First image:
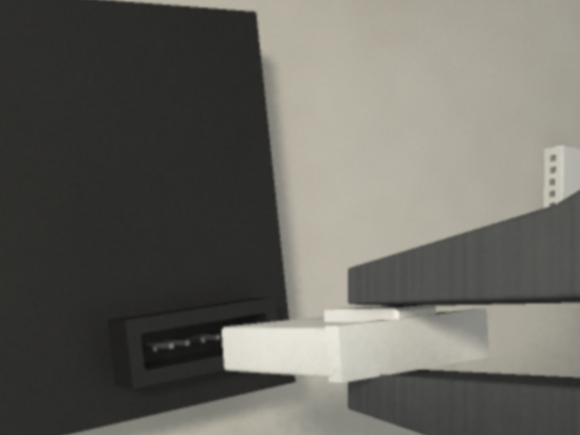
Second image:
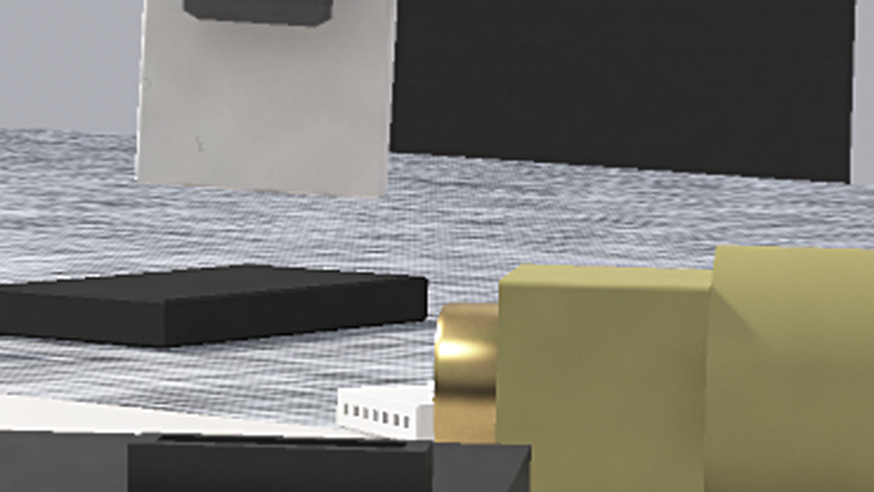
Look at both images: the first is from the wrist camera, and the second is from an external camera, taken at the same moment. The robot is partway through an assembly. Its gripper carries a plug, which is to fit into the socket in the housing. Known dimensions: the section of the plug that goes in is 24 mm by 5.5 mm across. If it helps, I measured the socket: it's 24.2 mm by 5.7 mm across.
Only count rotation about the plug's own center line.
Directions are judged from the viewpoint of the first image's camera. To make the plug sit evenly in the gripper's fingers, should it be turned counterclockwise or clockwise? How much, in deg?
Clockwise, 5 degrees
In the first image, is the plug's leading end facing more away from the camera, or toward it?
Away
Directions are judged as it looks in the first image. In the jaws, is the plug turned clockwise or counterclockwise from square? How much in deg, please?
Counterclockwise, 5 degrees
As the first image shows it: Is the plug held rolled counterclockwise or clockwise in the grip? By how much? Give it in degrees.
Counterclockwise, 5 degrees
